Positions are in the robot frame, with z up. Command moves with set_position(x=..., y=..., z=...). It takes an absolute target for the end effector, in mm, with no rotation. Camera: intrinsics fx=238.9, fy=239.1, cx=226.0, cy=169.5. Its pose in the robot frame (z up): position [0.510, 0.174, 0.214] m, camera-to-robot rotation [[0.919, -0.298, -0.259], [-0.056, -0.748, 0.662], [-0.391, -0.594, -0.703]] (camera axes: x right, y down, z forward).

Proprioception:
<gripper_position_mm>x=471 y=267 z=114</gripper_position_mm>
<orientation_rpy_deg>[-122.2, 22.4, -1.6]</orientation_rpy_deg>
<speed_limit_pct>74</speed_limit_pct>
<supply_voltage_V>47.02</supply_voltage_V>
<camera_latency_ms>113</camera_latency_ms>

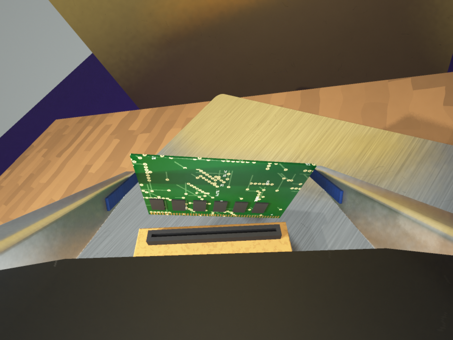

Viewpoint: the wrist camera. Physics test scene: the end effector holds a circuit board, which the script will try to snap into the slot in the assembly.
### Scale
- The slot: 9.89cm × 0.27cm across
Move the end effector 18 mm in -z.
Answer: set_position(x=471, y=267, z=96)

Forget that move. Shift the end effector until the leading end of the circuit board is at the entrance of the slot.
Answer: set_position(x=462, y=262, z=99)
